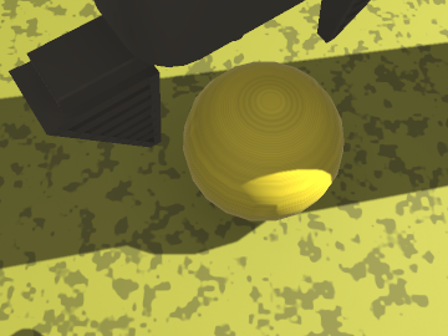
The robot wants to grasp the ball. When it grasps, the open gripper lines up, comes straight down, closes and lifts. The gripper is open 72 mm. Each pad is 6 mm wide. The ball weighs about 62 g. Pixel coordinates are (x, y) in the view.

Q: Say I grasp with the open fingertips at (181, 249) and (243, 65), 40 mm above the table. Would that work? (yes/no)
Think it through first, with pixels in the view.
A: Way in: a finger hits the ball at (250, 64).
Answer: no
